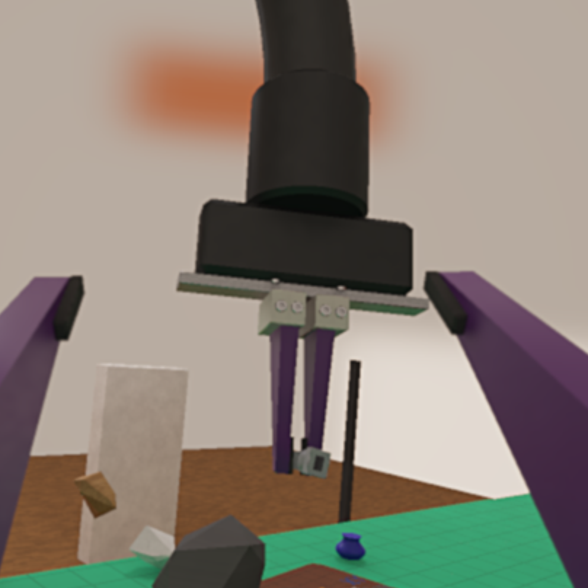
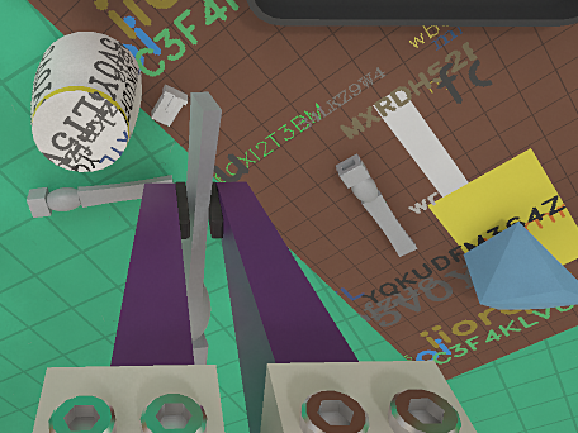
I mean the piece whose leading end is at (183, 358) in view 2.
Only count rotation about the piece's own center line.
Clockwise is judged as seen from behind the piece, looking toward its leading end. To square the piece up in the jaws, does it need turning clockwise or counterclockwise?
Clockwise
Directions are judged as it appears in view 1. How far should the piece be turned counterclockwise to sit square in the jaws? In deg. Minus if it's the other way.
10
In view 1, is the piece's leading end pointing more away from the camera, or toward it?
Toward
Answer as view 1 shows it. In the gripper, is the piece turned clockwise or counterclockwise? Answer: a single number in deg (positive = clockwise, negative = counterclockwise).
10
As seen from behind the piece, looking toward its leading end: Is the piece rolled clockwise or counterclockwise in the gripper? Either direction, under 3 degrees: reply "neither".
Counterclockwise
